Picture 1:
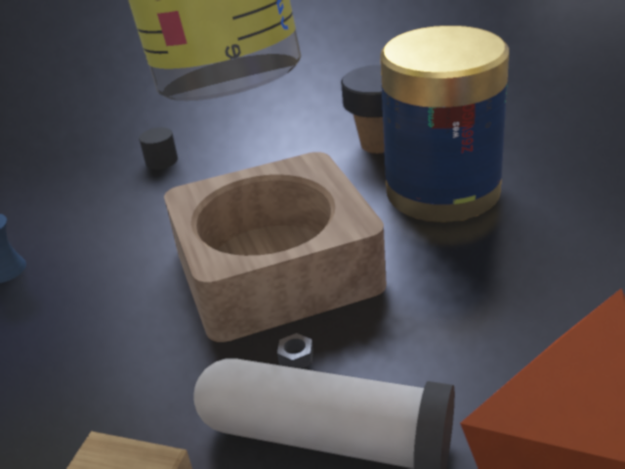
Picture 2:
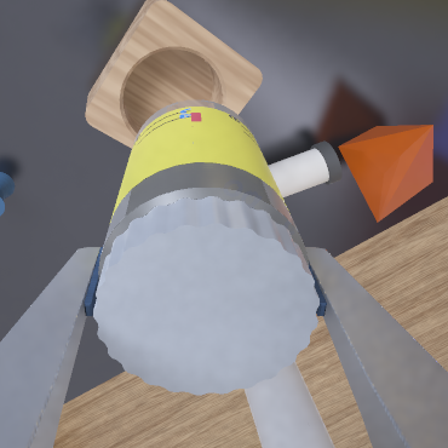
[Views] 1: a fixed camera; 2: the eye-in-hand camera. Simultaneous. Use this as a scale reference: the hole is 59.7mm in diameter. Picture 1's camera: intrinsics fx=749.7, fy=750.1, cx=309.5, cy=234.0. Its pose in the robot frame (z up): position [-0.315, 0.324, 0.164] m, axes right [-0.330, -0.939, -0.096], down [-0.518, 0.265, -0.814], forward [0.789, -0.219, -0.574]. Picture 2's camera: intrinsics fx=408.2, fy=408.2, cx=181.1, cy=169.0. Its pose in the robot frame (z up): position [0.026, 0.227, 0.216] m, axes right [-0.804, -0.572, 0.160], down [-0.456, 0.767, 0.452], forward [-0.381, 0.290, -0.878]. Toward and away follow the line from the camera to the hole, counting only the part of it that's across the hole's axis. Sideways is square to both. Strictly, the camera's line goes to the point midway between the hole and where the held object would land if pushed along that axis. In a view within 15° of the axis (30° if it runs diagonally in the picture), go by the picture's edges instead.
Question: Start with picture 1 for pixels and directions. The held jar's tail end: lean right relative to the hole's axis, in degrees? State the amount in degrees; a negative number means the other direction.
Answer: -5
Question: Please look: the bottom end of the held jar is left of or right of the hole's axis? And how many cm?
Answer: Left, 0.44 cm
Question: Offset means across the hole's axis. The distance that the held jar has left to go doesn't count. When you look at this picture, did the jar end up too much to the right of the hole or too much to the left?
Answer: left
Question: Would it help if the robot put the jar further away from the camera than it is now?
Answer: Yes
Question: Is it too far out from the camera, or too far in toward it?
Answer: Too far in toward the camera, 4.2 mm.
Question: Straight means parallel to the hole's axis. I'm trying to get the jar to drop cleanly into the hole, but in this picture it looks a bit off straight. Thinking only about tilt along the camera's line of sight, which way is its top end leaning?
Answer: Away from the camera
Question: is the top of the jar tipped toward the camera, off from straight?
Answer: no
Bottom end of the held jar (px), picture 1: (230, 75)
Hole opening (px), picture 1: (263, 211)
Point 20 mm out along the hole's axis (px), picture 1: (256, 172)
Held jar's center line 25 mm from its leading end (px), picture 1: (213, 10)
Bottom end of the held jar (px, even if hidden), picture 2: (194, 159)
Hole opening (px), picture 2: (174, 101)
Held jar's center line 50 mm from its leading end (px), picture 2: (198, 217)
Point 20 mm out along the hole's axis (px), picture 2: (179, 113)
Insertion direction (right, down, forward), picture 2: [-0.16, -0.45, 0.88]
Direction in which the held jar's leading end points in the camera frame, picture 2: [0.00, -0.42, 0.91]
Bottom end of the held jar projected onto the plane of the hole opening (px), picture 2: (173, 111)
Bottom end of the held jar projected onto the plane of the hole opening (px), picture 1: (254, 218)
